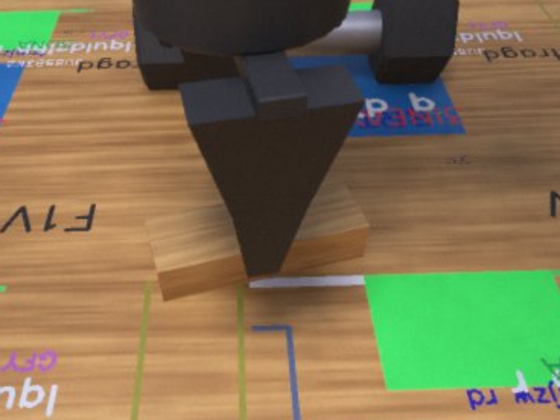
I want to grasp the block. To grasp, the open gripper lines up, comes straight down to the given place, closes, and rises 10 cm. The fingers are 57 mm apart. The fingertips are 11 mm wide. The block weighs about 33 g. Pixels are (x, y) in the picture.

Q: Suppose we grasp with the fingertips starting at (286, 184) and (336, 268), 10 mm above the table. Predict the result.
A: It's held firmly, and lifts cleanly.
